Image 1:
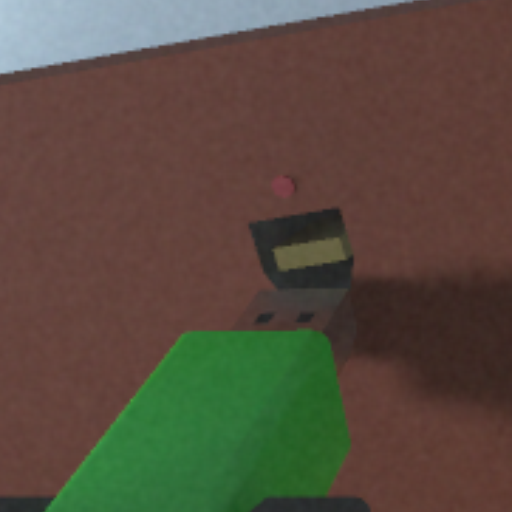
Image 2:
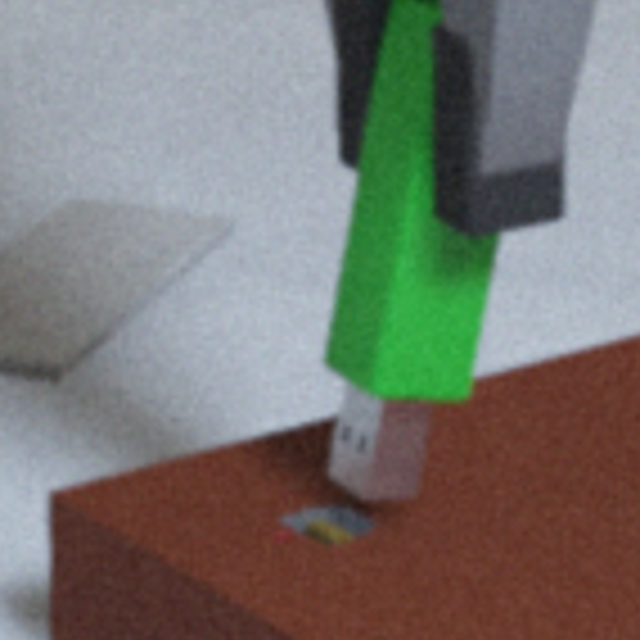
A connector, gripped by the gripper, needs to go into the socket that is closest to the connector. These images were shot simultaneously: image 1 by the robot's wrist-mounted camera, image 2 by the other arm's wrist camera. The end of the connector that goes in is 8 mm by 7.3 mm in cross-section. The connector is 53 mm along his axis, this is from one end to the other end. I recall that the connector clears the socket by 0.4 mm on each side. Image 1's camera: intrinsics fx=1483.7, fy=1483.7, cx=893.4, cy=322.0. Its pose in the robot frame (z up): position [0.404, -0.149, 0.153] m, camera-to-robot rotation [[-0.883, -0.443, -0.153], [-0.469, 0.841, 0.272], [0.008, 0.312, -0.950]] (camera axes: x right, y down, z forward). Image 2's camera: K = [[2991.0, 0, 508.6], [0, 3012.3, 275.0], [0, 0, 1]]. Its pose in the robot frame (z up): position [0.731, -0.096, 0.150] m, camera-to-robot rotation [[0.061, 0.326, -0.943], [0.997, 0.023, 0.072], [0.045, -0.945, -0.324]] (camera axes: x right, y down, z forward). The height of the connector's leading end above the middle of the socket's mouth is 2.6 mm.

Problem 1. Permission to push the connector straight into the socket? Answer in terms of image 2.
No. Tilt the connector's tail end 9 degrees to the left and 7 degrees toward the viewer, pivoting on its tip. Roll it 10 degrees anticlockwise, as seen from its tail end. Move the connector 4.5 mm to the left and 3.5 mm toward the viewer. Then guide it straight in.
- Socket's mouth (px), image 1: (306, 256)
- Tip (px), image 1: (312, 322)
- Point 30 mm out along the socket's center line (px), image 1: (155, 366)
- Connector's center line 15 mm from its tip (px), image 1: (257, 410)
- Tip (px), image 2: (373, 489)
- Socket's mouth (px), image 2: (331, 523)
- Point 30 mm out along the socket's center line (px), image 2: (338, 258)
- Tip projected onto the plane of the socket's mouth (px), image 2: (373, 512)
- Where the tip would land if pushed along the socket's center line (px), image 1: (322, 314)
